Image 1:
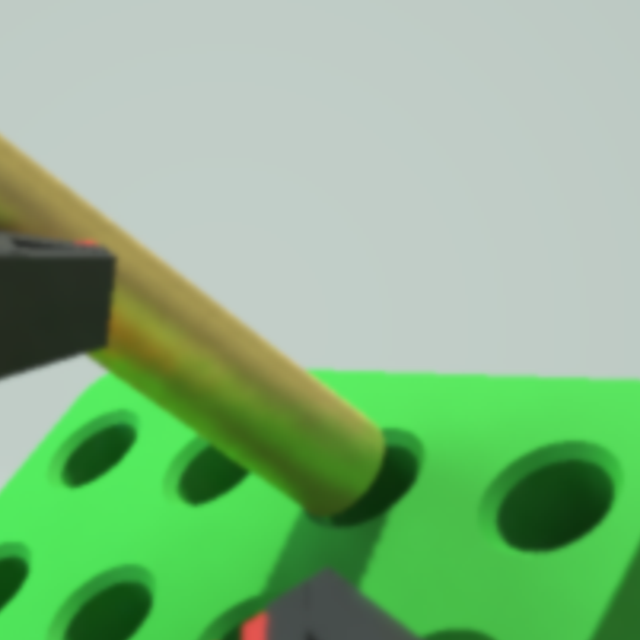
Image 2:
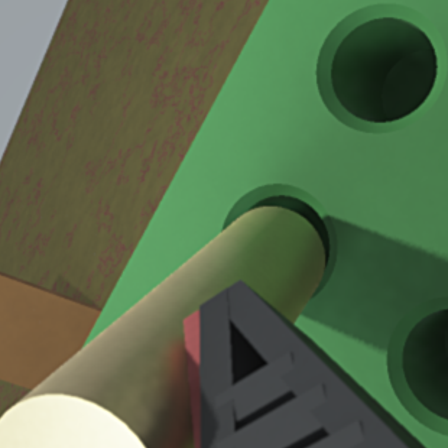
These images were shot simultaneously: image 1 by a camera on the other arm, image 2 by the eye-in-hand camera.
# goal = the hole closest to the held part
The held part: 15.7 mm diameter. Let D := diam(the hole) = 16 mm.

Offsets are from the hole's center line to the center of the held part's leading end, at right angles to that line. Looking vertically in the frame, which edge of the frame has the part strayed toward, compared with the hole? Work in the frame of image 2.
The bottom edge

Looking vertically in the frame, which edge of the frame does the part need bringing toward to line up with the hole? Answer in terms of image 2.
The top edge

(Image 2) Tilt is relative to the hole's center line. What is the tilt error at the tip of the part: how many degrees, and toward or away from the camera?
8° away from the camera

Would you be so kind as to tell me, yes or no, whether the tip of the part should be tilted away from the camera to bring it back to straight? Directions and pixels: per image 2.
No

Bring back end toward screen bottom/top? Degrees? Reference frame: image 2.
Toward screen top, 14°

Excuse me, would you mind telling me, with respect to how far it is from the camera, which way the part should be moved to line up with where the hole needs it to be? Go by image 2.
Farther from the camera

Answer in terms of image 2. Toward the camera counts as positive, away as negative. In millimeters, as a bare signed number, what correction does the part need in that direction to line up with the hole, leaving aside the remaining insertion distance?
-0.8
